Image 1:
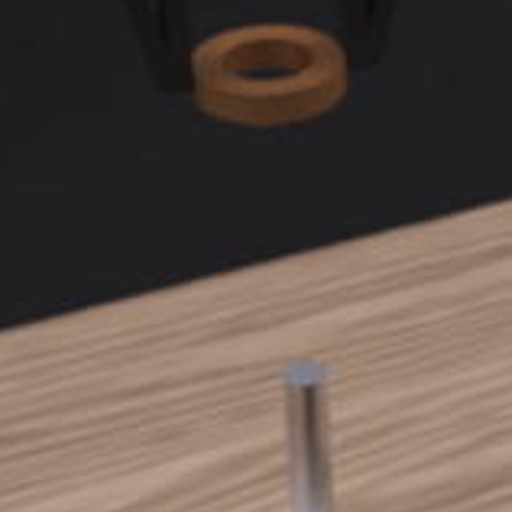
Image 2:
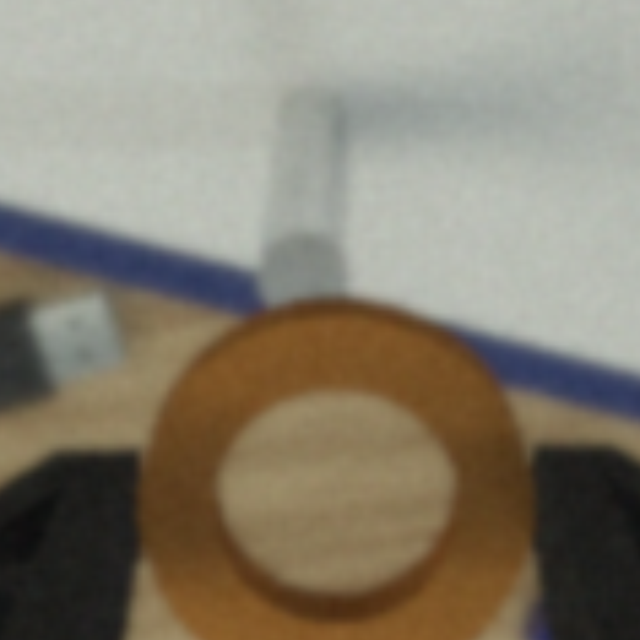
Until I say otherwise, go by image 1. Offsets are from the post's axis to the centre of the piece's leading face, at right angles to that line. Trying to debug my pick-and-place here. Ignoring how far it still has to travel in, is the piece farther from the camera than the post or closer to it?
Closer

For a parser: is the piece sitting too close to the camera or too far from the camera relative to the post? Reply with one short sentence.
It is too close to the camera.

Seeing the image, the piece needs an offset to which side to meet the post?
The right

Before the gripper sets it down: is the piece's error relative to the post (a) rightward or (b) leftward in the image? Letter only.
b

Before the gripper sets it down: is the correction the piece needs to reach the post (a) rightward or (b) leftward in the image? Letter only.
a
